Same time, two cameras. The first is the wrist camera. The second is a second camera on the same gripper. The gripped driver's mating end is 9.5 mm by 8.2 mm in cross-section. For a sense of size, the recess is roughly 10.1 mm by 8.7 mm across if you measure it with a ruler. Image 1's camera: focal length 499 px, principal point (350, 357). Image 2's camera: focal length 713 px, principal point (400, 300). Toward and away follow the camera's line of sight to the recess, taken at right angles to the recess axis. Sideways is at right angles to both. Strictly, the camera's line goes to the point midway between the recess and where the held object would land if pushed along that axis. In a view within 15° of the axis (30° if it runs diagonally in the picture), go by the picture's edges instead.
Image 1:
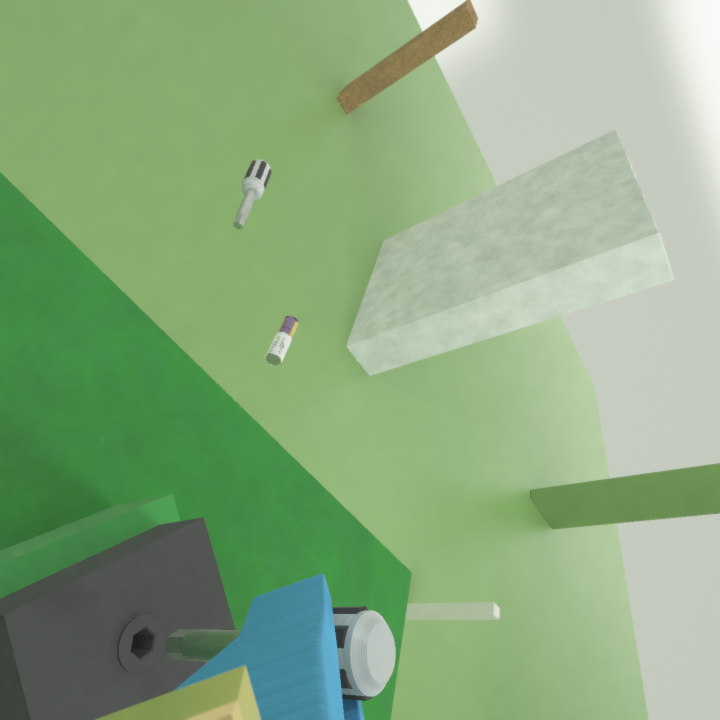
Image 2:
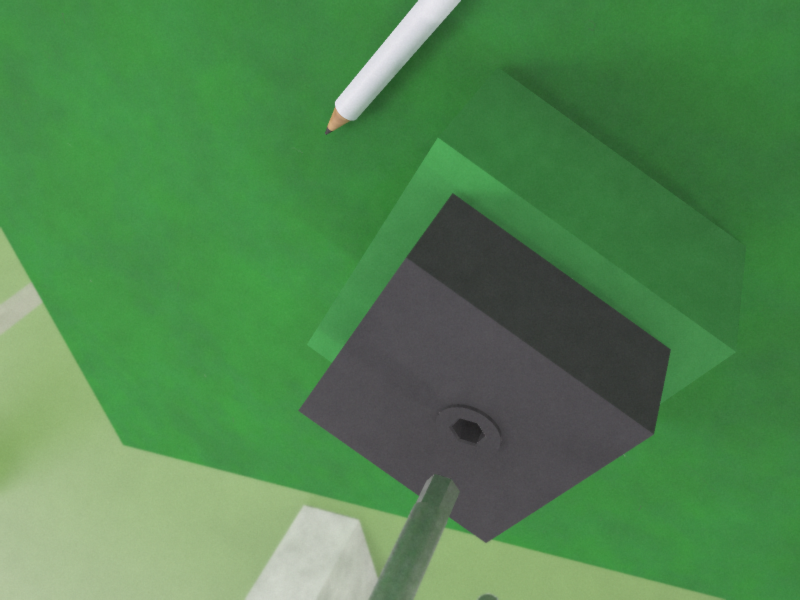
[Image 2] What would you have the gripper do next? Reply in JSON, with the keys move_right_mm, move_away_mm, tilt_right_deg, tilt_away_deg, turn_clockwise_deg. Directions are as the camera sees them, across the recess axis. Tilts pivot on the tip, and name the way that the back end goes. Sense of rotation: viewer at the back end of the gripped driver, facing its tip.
{"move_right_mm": 0.0, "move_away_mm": 0.0, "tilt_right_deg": 0, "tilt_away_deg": 0, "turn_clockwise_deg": 0}
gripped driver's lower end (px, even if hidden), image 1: (174, 644)
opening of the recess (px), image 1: (143, 643)
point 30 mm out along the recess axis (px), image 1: (194, 645)
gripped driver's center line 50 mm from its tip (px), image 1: (276, 648)
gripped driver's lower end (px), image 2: (443, 484)
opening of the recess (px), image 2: (467, 432)
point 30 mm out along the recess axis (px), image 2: (429, 516)
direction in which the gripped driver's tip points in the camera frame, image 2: [0.40, -0.58, 0.71]
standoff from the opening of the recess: 19.3 mm
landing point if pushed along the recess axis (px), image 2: (467, 432)
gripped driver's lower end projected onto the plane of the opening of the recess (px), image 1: (143, 643)
